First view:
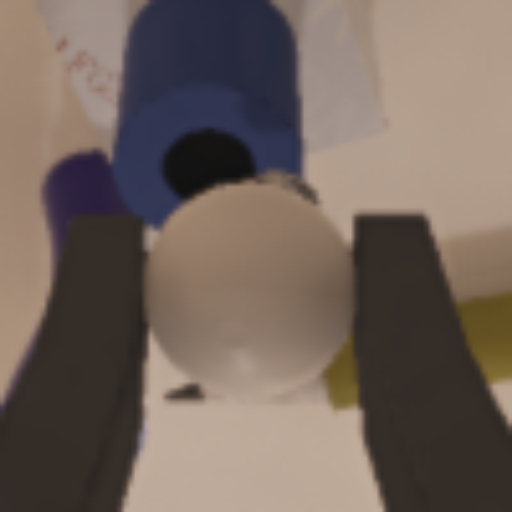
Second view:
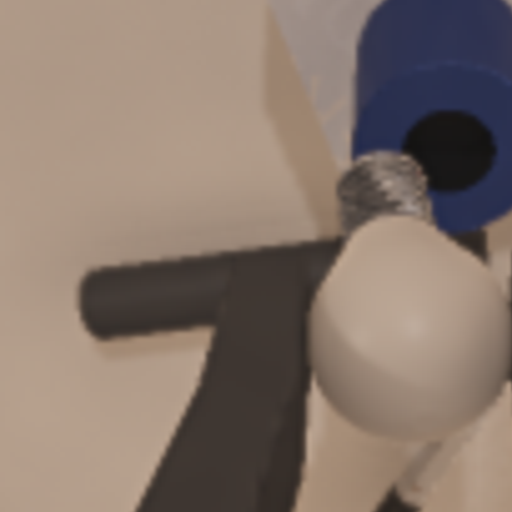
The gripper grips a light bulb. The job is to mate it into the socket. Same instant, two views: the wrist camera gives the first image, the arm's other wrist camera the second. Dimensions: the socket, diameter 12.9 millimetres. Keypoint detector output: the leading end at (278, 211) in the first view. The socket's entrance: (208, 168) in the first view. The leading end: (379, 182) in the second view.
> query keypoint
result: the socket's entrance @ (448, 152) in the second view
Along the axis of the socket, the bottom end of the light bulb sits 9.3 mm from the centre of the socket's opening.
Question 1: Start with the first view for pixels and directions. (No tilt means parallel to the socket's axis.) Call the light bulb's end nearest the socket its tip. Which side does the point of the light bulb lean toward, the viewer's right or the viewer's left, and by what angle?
The viewer's right, 8.3°

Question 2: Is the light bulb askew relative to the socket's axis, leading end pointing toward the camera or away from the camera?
Away

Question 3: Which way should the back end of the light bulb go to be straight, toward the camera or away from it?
Away from the camera, by 15.5°.

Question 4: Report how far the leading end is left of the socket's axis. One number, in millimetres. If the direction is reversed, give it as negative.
-9.3

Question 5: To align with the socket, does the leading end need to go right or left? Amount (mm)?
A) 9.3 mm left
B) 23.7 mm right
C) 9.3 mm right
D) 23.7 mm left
A
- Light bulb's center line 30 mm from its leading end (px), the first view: (246, 301)
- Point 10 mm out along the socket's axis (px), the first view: (207, 211)
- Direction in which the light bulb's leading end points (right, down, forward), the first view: [0.13, -0.41, 0.90]
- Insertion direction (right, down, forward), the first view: [-0.01, -0.64, 0.77]
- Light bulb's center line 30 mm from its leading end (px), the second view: (415, 359)
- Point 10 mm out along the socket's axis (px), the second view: (450, 188)
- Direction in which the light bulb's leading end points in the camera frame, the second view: [-0.16, -0.77, 0.62]
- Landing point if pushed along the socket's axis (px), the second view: (380, 148)
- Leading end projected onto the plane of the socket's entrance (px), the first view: (276, 171)
